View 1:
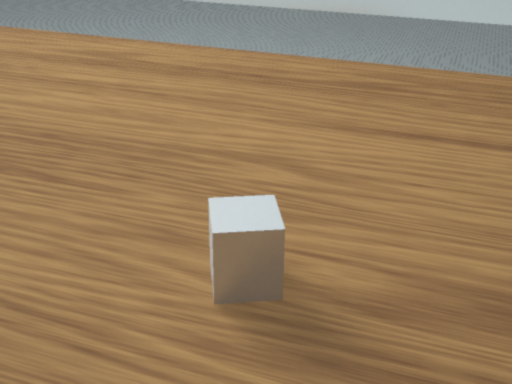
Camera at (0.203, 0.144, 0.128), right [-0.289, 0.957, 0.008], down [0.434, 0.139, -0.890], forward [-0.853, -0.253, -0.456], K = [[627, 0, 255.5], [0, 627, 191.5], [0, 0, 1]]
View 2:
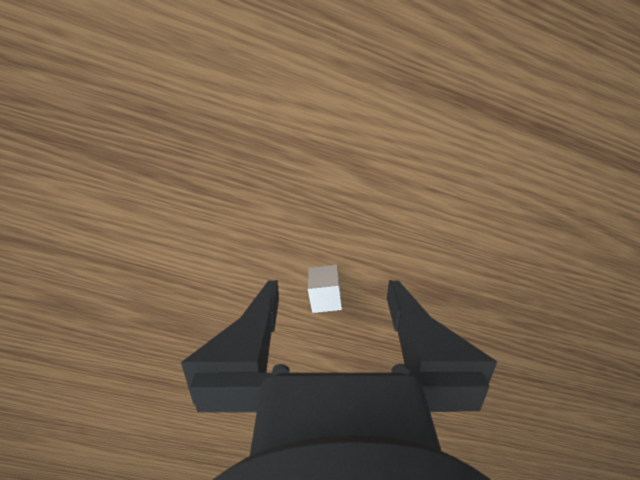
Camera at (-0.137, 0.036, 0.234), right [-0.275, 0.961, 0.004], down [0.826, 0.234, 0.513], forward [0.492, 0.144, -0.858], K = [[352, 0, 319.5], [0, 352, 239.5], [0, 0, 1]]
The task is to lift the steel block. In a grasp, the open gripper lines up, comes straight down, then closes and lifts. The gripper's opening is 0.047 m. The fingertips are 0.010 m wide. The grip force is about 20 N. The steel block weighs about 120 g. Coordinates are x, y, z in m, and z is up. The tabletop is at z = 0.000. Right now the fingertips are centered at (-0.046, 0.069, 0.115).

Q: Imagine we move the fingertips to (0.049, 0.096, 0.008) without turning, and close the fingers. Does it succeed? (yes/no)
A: no
